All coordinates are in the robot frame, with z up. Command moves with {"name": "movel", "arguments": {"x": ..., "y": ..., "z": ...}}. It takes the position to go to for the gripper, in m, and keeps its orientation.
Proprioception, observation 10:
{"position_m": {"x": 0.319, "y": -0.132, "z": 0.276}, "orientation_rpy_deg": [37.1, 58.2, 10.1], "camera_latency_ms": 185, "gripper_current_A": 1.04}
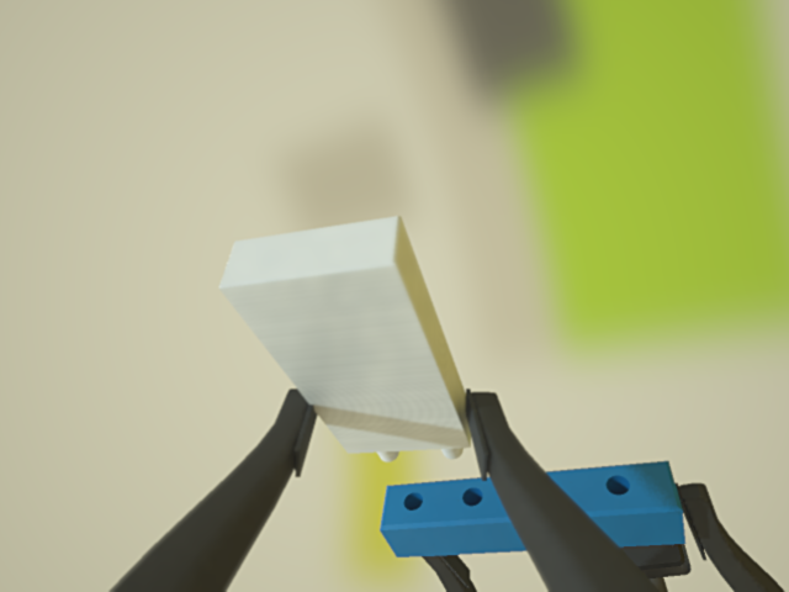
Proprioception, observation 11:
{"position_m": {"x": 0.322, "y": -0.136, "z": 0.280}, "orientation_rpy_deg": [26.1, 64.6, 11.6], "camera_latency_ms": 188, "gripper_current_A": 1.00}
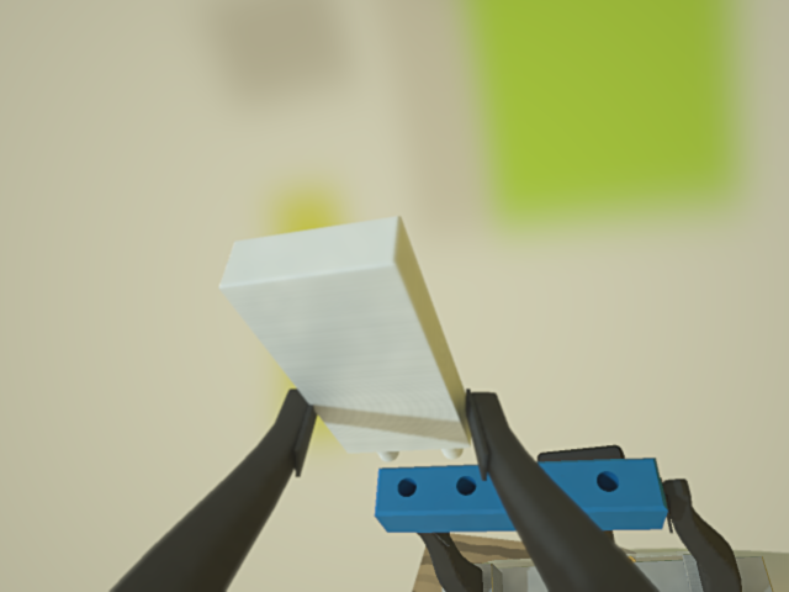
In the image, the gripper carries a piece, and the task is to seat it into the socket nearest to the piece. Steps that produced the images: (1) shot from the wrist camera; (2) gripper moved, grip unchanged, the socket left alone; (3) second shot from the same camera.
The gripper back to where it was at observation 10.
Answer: {"name": "movel", "arguments": {"x": 0.319, "y": -0.132, "z": 0.276}}
